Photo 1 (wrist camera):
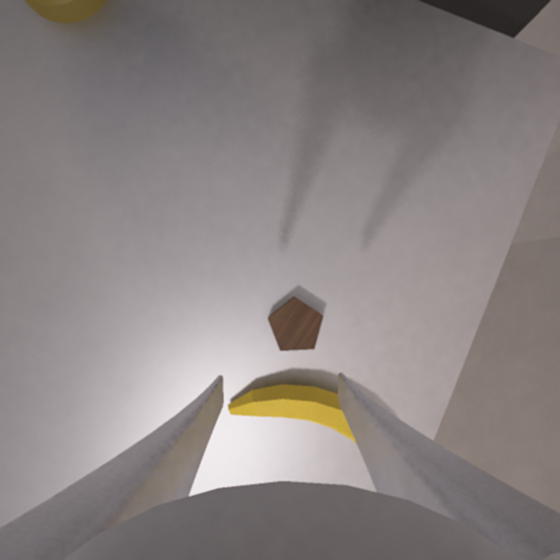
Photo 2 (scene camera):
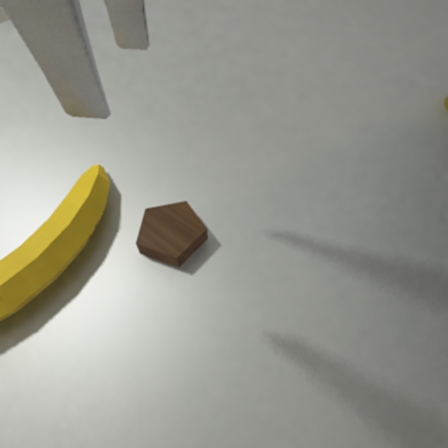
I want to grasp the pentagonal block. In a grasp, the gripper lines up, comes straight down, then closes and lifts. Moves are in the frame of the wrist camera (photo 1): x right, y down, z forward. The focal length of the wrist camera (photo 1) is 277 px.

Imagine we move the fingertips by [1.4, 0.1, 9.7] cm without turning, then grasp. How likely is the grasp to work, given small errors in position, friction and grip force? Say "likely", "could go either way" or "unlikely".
could go either way
